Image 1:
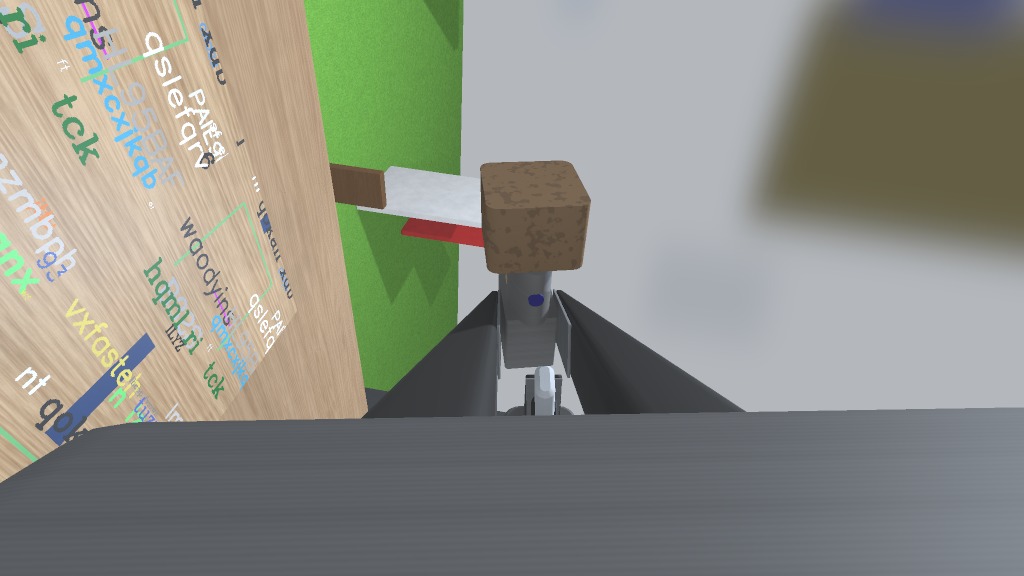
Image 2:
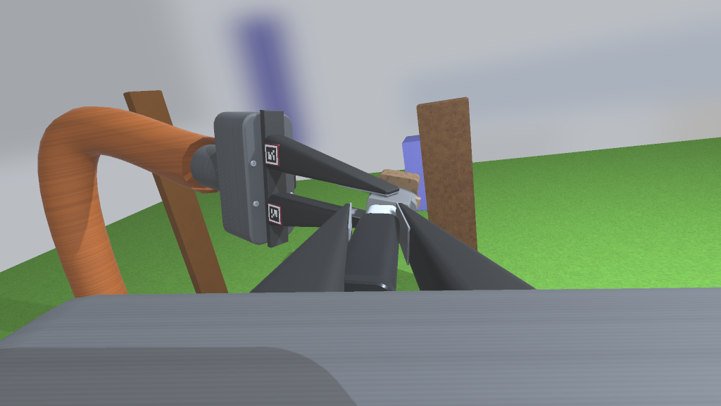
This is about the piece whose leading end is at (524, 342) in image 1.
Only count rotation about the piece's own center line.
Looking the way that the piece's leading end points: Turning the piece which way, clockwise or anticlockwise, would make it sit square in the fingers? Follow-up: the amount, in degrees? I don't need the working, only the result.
clockwise, 5.5°
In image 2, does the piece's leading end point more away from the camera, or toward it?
toward
